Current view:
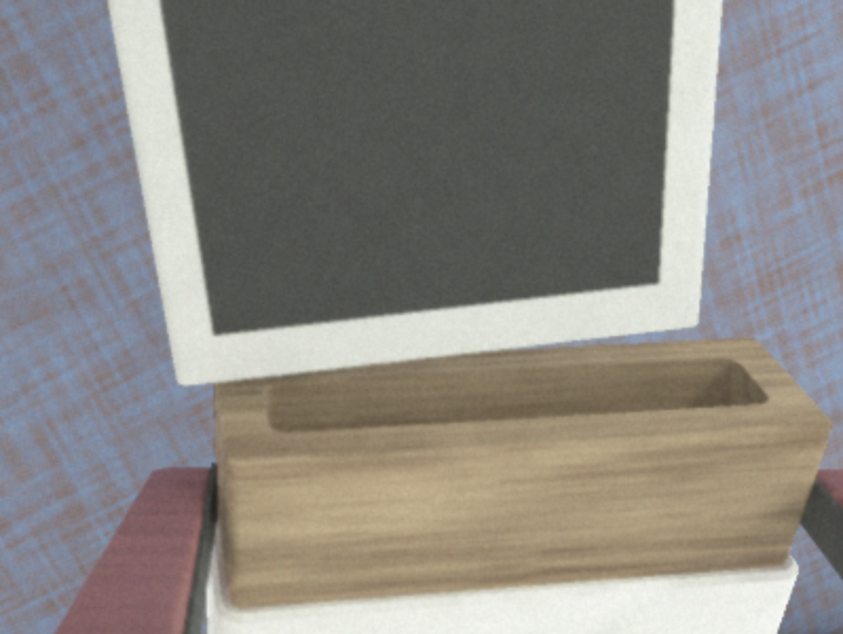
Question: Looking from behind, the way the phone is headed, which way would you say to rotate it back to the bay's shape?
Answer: Counterclockwise.
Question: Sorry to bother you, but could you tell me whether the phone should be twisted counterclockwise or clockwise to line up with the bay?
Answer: Counterclockwise
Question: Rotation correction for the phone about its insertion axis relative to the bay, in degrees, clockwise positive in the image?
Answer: -6
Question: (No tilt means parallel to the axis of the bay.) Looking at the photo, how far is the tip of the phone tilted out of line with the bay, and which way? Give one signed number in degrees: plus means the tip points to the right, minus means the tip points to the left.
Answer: 8°
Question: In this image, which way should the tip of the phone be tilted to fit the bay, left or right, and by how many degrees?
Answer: Left, 8 degrees
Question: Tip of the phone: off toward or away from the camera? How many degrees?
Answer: Toward, 3°
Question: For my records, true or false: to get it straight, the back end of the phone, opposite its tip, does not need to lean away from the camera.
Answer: True
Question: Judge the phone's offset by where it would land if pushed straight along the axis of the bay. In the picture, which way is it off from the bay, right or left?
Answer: left
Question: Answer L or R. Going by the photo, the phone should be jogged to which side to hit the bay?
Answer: R
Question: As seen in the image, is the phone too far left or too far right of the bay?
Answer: Too far left
